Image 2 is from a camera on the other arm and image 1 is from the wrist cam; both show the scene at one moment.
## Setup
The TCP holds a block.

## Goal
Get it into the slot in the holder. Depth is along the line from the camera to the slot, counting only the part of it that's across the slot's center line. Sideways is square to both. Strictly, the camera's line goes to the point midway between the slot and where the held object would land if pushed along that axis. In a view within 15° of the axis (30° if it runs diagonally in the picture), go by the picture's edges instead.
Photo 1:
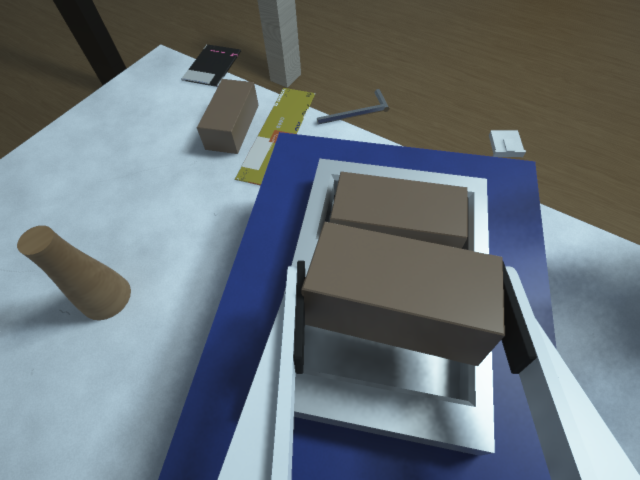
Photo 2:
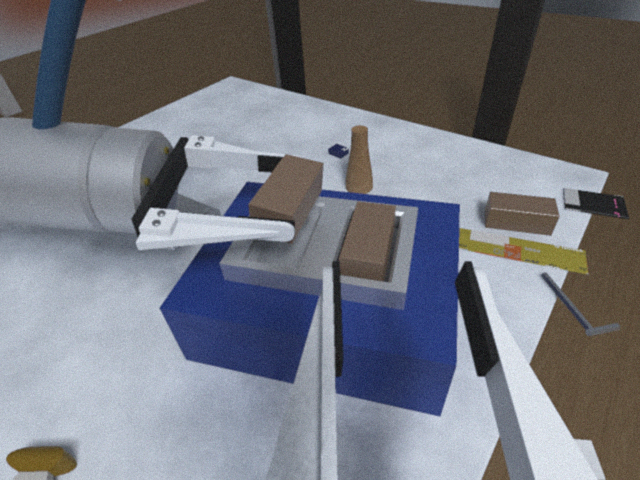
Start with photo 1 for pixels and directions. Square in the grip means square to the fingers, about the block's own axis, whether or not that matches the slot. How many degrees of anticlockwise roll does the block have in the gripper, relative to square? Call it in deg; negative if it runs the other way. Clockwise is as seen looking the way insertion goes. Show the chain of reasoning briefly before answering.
Across its leading end, its midline runs from (315, 291) to (476, 328)
Square in the fingers, that would run from (312, 309) to (474, 309)
So it's rolled about 15° clockwise
Answer: -15

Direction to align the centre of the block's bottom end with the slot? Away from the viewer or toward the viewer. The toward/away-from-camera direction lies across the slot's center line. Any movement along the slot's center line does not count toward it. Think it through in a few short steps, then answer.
Photo 1: leading end at (393, 309), slot at (383, 336)
Photo 2: leading end at (288, 210), slot at (286, 229)
Let g be the gap along the axis, d the offset away from photo 1's camera, and s the offset to the right in photo 1
s ≈ 0.6 mm
In photo 1 it looks 10.0 mm out along the axis: 0.33 g + 0.95 d - 0.01 s = 10.0
In photo 2 it looks 12.3 mm out along the axis: 0.77 g - 0.37 d - 0.53 s = 12.3
Solving: g = 18.4 mm, d = 4.1 mm
Answer: Toward

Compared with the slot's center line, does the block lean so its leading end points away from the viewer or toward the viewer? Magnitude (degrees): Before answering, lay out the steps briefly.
Leading end at (393, 309)
20 mm back along its center line: (403, 278)
If it were straight, that would be at (401, 285)
The difference has a component of 6.8 px away from the viewer
At about 2.88 px/mm, that's 6.8 / 2.88 = 2.4 mm
Its top leans asin(2.4 / 20) = 7° that way, so its leading end points toward the viewer
Answer: Toward, 7°

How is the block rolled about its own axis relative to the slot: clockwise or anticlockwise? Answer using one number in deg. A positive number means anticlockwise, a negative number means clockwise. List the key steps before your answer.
Across its leading end, its midline runs from (315, 291) to (476, 328)
Matched to the slot, that would run from (314, 295) to (476, 323)
So it's rolled about 3° clockwise
Answer: -3

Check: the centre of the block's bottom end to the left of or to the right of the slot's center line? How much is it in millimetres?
Right, 0.6 mm

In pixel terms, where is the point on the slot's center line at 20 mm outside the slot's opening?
(389, 317)

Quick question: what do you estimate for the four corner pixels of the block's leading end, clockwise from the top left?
(324, 262), (477, 295), (476, 365), (305, 324)

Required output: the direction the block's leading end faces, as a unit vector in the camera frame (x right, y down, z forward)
[0.00, 0.62, 0.79]

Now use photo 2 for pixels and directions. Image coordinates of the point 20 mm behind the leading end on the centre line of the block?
(288, 186)

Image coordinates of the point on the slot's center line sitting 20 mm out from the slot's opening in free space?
(283, 206)

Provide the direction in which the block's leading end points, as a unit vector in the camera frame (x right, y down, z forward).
[-0.05, 0.71, 0.70]

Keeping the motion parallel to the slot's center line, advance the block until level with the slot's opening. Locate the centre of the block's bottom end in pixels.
(291, 231)

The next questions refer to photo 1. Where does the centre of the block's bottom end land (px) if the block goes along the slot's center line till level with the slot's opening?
(387, 327)

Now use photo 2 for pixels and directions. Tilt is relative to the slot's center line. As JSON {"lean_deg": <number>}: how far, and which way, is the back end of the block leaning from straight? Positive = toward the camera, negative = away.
{"lean_deg": 3}

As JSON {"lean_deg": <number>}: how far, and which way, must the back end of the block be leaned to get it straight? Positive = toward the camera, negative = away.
{"lean_deg": -3}
